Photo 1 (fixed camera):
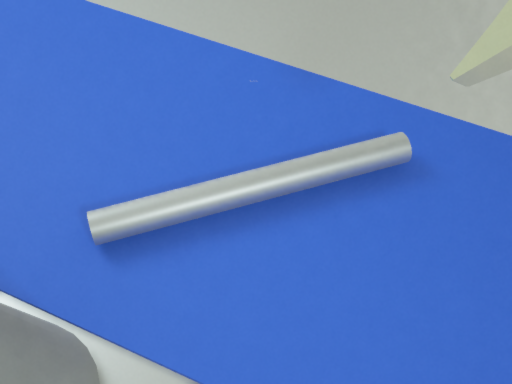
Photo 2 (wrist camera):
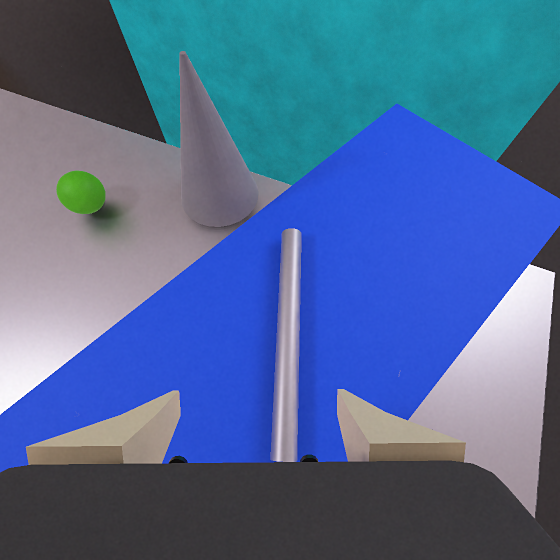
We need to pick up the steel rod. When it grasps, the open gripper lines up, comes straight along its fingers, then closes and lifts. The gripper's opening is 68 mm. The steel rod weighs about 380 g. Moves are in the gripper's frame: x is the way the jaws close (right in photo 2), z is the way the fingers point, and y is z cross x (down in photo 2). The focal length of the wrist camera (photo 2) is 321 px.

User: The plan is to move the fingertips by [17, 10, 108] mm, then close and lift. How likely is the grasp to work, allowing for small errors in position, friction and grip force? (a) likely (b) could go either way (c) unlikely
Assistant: c

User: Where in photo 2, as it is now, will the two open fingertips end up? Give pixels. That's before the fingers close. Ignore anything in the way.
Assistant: [246, 336] and [334, 335]
